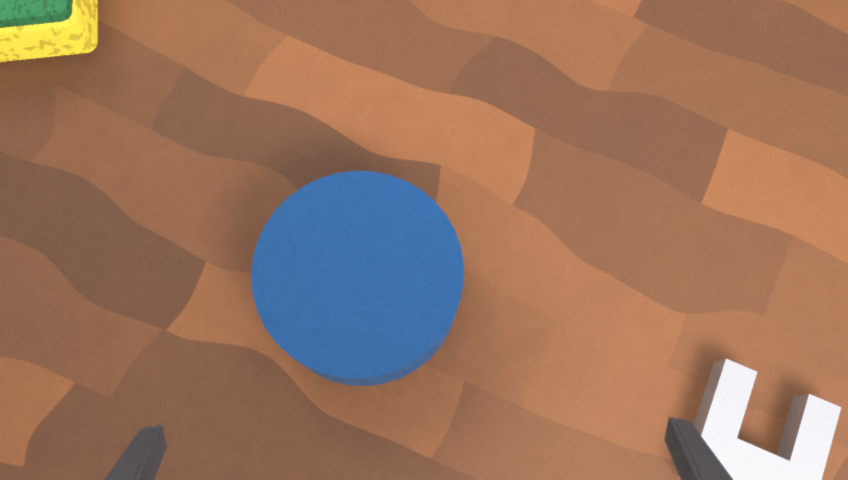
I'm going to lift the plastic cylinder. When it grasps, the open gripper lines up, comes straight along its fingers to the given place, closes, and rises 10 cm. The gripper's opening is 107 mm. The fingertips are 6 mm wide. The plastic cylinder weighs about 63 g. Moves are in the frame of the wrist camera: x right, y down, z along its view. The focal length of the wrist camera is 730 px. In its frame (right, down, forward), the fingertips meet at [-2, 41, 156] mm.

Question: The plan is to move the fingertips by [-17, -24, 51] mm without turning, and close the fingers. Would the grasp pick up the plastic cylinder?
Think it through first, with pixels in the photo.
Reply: Open fingertips: [167, 300] and [545, 295]
Their height above the table: 18 mm
Way in: clear.
The fingers overlap it by 14 mm from their tips.
Width at the pads: 57 mm
Once gripped, the pads press on it about 10° from head-on.
Weight: about 63 g
Center of mass: [361, 280]
The pads can hold that.
Answer: Yes.
